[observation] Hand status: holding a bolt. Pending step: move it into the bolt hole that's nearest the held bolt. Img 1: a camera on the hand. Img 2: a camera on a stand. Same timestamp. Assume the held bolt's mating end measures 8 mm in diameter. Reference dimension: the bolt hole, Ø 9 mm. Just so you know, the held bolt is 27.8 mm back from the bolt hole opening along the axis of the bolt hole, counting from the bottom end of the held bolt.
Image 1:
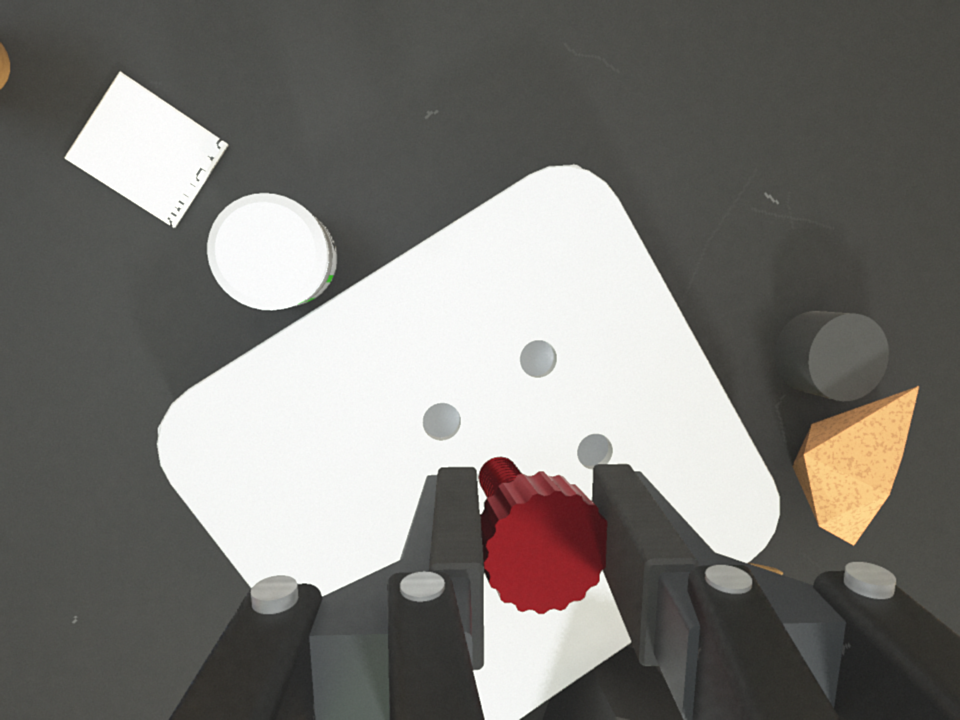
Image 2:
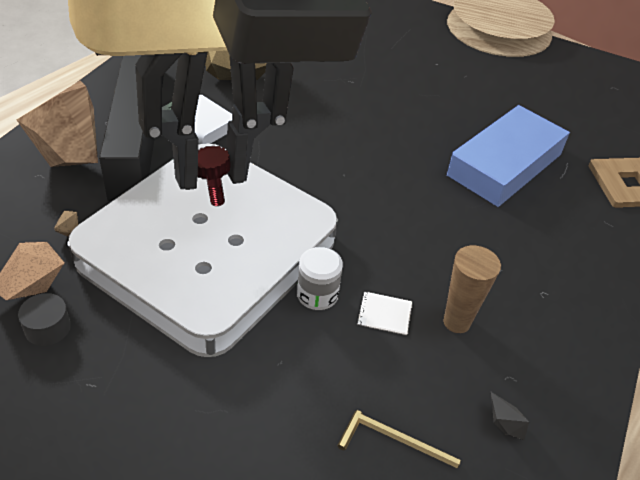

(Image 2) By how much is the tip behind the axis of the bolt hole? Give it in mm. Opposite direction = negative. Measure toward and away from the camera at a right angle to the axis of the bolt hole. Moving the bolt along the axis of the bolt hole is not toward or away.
2
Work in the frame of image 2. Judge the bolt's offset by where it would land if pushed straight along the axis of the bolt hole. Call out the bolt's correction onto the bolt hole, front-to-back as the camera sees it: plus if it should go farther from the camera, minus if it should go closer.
-2 mm
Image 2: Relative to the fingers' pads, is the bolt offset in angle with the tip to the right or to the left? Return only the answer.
Right
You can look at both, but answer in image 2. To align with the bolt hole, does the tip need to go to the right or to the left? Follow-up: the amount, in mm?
Right, 9 mm
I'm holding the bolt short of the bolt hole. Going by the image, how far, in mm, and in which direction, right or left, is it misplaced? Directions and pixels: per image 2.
9 mm, left
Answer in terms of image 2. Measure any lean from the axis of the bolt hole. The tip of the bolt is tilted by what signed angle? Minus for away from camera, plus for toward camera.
+3°
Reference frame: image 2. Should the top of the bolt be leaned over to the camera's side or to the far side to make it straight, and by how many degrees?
To the camera's side, 3 degrees.
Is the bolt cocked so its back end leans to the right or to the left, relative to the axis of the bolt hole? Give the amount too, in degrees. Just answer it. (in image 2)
Left, 5°
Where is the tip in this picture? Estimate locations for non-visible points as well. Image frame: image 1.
(497, 475)
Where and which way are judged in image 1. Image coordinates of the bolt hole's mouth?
(441, 421)
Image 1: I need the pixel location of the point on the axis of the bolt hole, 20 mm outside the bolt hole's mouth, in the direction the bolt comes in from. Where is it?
(450, 443)
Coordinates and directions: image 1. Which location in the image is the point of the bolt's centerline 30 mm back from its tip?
(548, 553)
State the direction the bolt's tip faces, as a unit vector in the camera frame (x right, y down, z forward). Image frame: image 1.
[-0.22, -0.19, 0.96]
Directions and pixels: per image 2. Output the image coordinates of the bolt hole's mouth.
(235, 240)
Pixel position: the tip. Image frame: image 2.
(217, 202)
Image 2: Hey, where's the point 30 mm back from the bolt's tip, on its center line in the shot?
(210, 157)
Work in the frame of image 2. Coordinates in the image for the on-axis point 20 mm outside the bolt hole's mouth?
(235, 214)
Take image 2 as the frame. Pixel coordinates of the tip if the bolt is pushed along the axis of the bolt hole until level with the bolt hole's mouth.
(219, 238)
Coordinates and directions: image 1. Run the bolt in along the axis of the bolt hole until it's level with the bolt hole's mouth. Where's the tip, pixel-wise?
(477, 438)
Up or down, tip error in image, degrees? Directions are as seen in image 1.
Up 4°
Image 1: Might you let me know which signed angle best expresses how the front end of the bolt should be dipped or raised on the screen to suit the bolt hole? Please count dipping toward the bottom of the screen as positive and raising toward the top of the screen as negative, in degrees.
+4°
